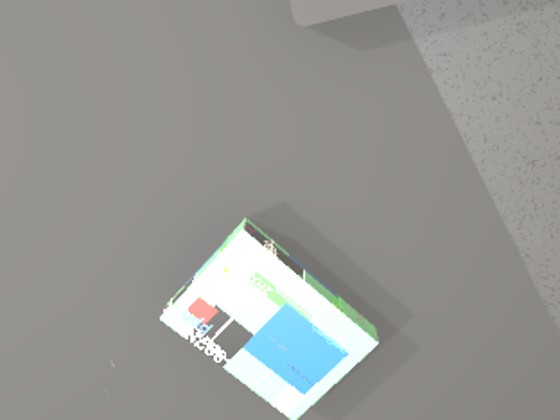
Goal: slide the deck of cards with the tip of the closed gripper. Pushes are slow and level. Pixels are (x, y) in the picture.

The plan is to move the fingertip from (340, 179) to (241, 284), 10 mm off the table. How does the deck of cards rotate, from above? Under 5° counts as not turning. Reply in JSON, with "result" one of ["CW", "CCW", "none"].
{"result": "CCW"}
